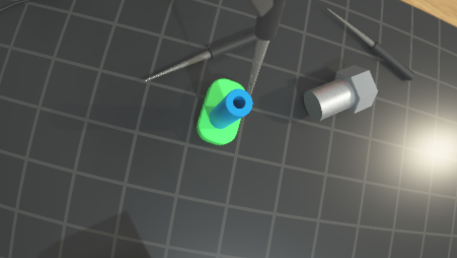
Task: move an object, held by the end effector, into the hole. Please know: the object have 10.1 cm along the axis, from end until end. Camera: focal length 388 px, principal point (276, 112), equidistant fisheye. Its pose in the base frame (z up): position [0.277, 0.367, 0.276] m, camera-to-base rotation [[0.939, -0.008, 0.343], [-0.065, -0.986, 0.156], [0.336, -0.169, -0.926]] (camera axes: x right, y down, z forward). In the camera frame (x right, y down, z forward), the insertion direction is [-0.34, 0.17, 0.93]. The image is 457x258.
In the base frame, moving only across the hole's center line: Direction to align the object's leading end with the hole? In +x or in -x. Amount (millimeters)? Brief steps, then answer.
Move right ≈ -0.7 mm, along [1.00, -0.07, 0.00]
Move down in the image ≈ 0.1 mm, along [-0.07, -1.00, 0.00]
x: -0.7 × 1.0 + 0.1 × -0.07 = -0.7 mm
=> -x, 0.7 mm

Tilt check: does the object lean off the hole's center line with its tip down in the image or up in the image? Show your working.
Tip at (249, 94)
50 mm back along its center line: (264, 36)
If it were straight, that would be at (283, 68)
The difference has a component of 32.1 px up in the image
At about 2.32 px/mm, that's 32.1 / 2.32 = 13.8 mm
Its tail end leans asin(13.8 / 50) = 16° that way, so its tip points down in the image
=> Down

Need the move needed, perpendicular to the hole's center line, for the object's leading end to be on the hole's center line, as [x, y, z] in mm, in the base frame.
[-0.7, -0.1, 0.0]

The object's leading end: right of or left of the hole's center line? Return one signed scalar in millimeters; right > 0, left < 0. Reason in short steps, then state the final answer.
Tip at (249, 94), hole at (239, 102)
Gap along the axis ≈ 19.7 mm
Pushed straight in, it lands at (240, 102)
Its miss has a component of 1.1 px right
Scale that way ≈ 1.7 px/mm
Offset = 1.1 / 1.7 = 0.6 mm
=> +0.6

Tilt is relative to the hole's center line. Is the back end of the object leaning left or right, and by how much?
Left, 9°

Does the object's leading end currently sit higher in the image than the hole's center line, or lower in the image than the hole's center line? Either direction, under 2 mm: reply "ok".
ok

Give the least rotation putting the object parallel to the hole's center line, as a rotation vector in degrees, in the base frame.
[17, 8, 0]

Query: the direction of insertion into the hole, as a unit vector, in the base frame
[0.00, 0.00, -1.00]
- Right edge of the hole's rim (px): (245, 102)
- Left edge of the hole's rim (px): (232, 102)
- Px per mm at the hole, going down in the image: 1.7
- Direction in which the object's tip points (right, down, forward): [-0.17, 0.44, 0.88]
